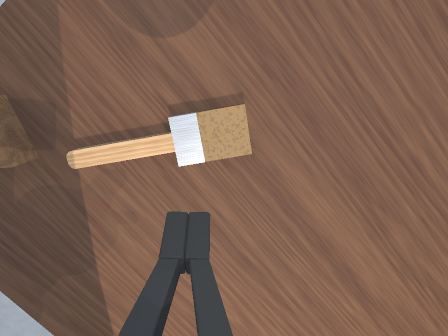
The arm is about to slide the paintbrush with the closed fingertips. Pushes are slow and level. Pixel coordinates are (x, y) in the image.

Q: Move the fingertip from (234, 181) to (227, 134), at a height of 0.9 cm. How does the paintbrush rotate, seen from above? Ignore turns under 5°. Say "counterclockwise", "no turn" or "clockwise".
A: counterclockwise
